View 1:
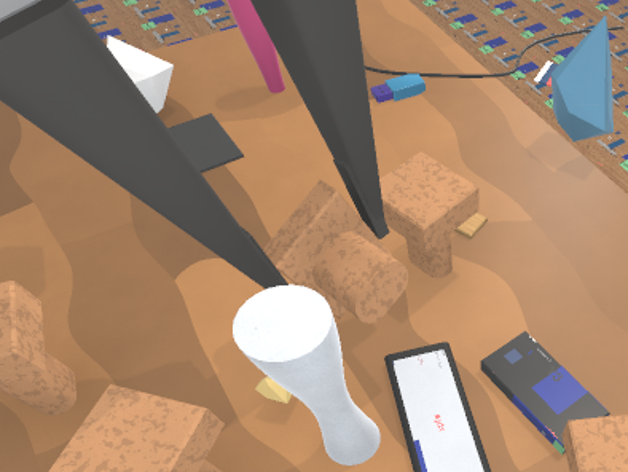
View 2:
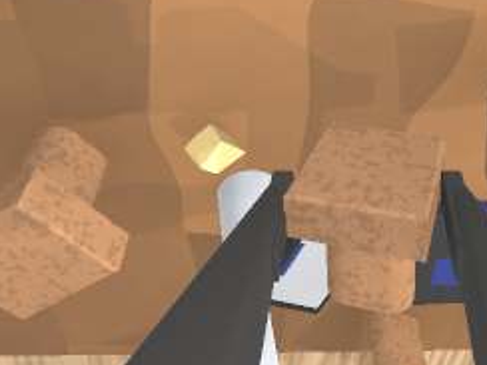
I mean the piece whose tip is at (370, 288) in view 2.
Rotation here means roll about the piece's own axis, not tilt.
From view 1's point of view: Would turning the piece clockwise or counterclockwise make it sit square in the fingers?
clockwise
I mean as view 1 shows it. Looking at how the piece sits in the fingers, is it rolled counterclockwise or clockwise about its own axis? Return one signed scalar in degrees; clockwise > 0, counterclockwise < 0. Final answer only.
-14
